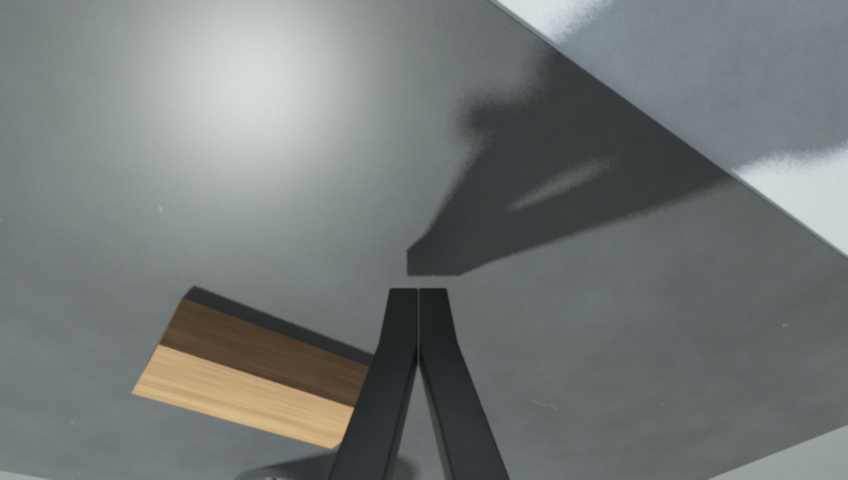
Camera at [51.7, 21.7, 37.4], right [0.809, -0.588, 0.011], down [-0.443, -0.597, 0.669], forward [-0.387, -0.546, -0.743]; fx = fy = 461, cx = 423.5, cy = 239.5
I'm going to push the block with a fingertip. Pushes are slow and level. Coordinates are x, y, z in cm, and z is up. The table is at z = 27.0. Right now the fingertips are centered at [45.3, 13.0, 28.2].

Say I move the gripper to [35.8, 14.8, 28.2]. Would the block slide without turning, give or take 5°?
No

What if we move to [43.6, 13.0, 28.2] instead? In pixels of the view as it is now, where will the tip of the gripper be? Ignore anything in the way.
[376, 321]
